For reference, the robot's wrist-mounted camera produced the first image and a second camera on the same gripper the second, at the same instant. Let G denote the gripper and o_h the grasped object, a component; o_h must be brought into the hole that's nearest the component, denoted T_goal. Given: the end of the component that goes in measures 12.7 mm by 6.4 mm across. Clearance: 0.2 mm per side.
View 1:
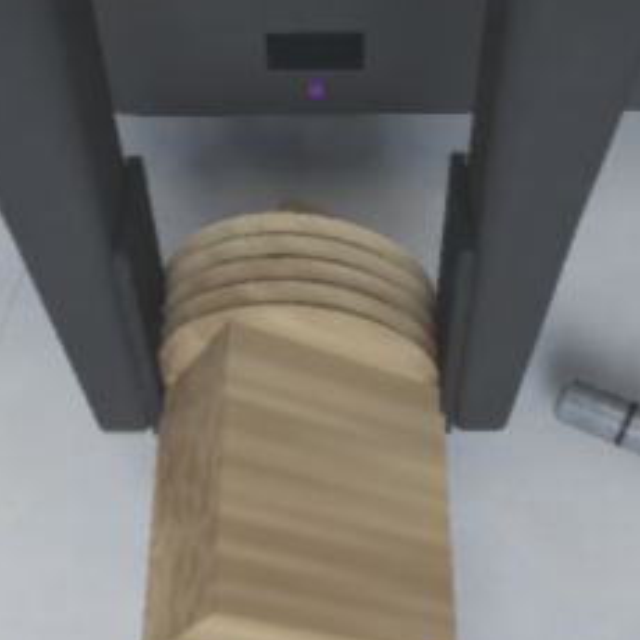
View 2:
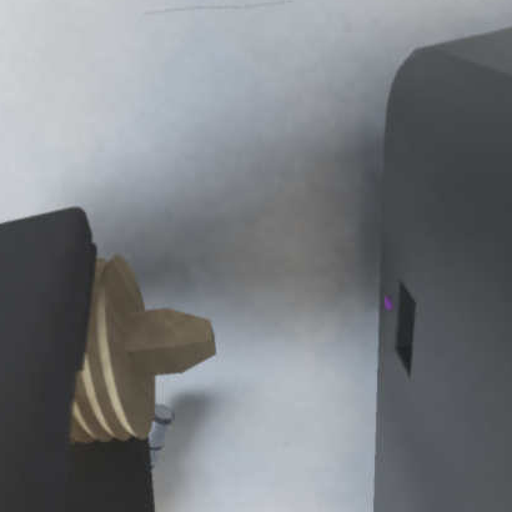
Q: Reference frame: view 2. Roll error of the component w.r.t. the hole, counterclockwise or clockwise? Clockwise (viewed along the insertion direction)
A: Clockwise

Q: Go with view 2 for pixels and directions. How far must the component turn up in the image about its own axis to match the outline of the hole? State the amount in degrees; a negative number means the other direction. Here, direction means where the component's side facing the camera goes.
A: 31

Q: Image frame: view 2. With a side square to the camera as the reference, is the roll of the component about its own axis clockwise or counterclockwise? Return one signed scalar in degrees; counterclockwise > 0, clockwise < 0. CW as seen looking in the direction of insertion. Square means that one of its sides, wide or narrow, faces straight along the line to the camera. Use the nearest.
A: 22

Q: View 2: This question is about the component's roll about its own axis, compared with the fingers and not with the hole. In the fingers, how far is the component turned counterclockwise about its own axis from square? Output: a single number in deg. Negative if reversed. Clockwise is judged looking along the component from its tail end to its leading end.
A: -31
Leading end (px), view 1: (303, 213)
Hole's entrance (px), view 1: (315, 53)
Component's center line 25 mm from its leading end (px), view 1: (301, 380)
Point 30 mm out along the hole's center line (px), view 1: (313, 226)
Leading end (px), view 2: (213, 337)
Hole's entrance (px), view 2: (403, 327)
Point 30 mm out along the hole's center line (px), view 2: (197, 349)
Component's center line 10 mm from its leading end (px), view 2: (151, 344)
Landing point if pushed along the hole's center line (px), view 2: (402, 316)
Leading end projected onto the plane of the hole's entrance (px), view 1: (305, 58)
